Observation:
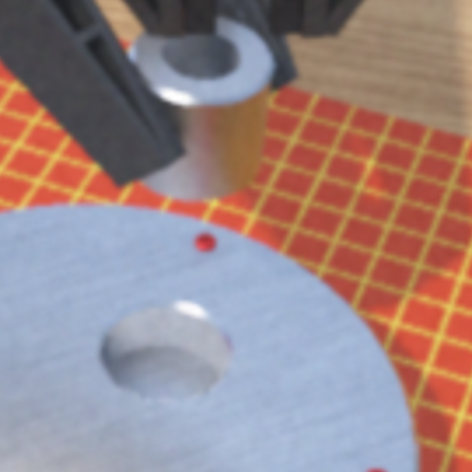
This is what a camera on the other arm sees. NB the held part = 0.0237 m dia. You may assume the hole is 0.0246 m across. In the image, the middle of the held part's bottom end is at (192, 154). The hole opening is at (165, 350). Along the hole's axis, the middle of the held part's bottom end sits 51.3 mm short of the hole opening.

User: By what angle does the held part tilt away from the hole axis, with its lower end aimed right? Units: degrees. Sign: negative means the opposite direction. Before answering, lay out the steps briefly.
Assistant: Lower end at (192, 154)
20 mm back along its center line: (201, 63)
If it were straight, that would be at (200, 62)
The difference has a component of 0.5 px right
At about 6.09 px/mm, that's 0.5 / 6.09 = 0.1 mm
Its top leans asin(0.1 / 20) = 0° that way
=> 0
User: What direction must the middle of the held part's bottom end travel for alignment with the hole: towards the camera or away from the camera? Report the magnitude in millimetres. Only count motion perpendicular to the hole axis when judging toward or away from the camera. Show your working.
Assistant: Lower end at (192, 154), hole at (165, 350)
Gap along the axis ≈ 51.3 mm
Pushed straight in, it lands at (175, 356)
Its miss has a component of 5.6 px towards the camera
Scale that way ≈ 3.83 px/mm
Offset = 5.6 / 3.83 = 1.5 mm
=> 1.5 mm away
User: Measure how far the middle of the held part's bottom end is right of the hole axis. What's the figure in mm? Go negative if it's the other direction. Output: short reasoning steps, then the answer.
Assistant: Lower end at (192, 154), hole at (165, 350)
Gap along the axis ≈ 51.3 mm
Pushed straight in, it lands at (175, 356)
Its miss has a component of 10.3 px right
Scale that way ≈ 5.2 px/mm
Offset = 10.3 / 5.2 = 2.0 mm
=> +2.0
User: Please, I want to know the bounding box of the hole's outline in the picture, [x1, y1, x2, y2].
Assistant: [101, 304, 228, 398]
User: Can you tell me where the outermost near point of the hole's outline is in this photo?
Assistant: (161, 398)
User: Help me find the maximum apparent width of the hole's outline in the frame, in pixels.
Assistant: 127
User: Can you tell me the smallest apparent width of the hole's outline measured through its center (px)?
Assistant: 93
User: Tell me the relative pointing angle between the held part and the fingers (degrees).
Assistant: 48
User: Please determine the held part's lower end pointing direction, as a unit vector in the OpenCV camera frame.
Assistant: [-0.09, 0.73, 0.68]
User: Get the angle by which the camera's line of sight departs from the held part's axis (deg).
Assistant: 49
